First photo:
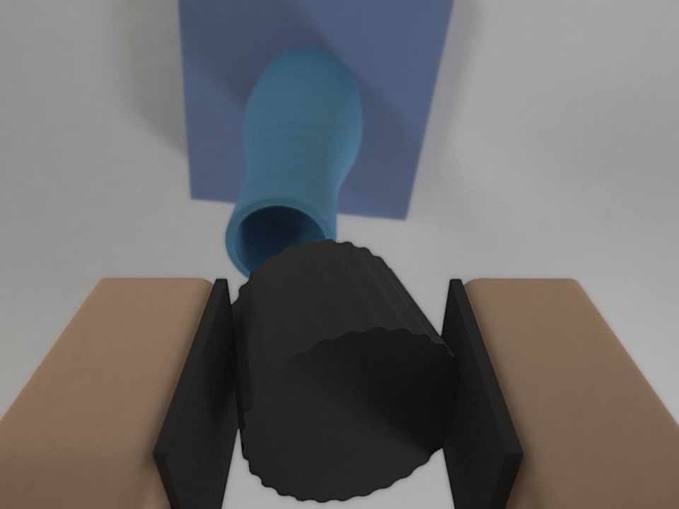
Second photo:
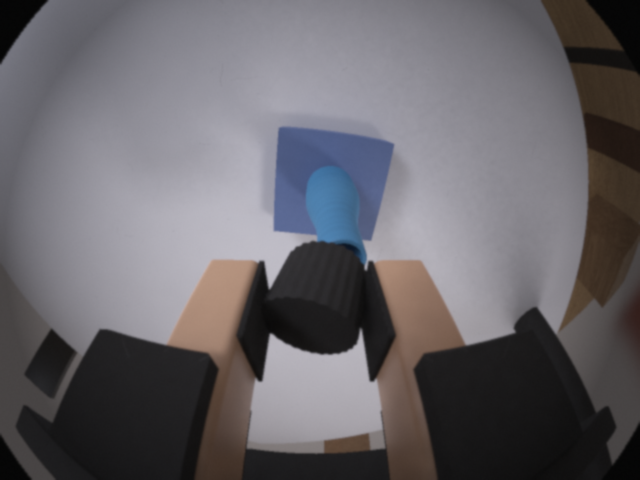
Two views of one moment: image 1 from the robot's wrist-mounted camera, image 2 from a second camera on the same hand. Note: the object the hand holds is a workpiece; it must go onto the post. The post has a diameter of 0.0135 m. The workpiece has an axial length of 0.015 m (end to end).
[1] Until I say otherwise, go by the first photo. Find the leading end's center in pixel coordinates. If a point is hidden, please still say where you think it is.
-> (318, 318)

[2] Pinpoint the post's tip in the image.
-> (280, 246)

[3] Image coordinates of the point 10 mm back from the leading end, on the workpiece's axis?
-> (343, 382)

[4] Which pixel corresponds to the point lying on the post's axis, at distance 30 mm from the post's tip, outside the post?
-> (235, 483)

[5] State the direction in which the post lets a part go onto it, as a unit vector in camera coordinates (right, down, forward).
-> [0.00, -0.55, 0.84]

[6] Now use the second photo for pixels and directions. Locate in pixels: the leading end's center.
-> (325, 274)

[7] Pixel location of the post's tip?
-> (342, 260)

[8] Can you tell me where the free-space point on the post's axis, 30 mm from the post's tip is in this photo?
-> (356, 363)

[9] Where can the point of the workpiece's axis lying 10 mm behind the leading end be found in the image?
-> (313, 310)

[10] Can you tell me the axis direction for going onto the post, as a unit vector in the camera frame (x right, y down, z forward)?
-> [0.00, -0.55, 0.84]

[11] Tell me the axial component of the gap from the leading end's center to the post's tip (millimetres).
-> 9.6 mm

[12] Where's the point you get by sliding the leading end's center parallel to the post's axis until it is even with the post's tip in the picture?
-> (324, 251)

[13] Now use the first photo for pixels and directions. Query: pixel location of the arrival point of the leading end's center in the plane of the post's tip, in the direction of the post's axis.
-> (321, 267)

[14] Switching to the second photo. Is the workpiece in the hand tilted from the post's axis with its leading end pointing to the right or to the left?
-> right

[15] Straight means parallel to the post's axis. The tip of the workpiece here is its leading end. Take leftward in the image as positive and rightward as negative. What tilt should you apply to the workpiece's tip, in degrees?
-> 15.4°

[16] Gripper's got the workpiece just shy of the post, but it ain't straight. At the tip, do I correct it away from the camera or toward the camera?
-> Away

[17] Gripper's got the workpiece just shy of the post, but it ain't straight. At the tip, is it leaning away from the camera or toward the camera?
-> Toward

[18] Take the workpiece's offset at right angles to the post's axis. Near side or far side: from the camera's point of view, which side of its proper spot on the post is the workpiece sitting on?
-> Near side

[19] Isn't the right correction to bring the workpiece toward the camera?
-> No

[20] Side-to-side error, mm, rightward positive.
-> -4.4 mm

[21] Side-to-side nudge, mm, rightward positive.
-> 4.4 mm
